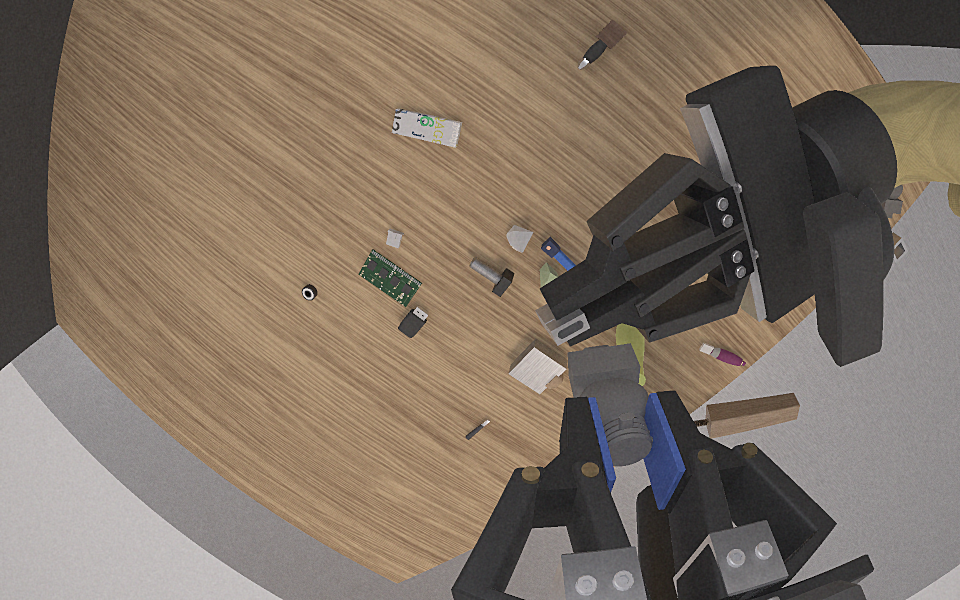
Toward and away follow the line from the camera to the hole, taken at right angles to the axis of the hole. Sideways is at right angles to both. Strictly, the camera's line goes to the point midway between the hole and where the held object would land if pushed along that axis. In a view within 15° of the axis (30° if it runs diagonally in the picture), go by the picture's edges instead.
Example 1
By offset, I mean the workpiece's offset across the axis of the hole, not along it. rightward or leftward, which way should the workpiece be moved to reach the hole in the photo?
leftward
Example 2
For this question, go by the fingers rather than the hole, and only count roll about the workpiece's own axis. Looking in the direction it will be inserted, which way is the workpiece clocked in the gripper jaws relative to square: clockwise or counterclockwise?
Counterclockwise
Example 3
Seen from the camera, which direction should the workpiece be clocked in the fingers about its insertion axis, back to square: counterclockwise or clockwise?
clockwise
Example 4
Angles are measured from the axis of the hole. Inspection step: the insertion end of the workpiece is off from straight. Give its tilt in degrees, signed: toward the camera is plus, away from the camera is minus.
4°
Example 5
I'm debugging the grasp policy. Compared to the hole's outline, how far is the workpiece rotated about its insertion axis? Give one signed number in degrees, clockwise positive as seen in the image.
17°
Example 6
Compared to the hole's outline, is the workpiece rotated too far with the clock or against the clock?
with
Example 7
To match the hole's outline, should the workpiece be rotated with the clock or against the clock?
against
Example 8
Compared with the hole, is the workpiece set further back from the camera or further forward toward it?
Further back
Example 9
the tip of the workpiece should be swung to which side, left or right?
left
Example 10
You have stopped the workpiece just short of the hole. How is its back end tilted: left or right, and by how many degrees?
Left, 15°
